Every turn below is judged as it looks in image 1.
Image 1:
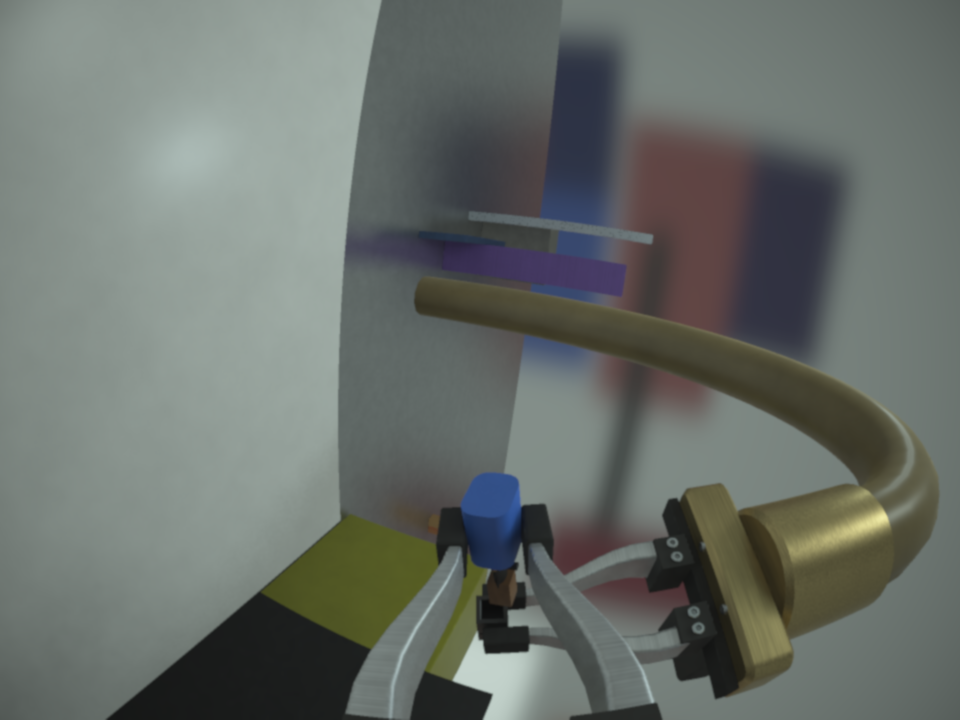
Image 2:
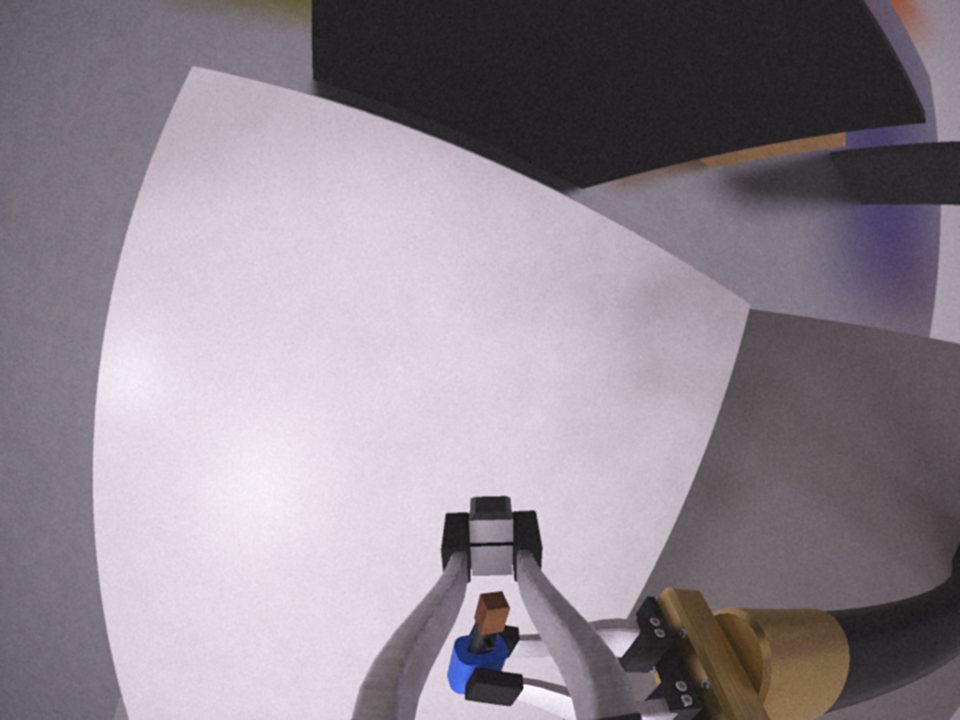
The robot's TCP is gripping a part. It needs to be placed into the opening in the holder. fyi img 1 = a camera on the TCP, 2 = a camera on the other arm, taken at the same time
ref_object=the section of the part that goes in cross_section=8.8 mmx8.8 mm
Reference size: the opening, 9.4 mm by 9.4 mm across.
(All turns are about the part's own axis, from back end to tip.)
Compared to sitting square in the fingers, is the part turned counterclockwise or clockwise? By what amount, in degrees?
18° clockwise
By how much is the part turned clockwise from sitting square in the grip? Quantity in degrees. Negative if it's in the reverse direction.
18
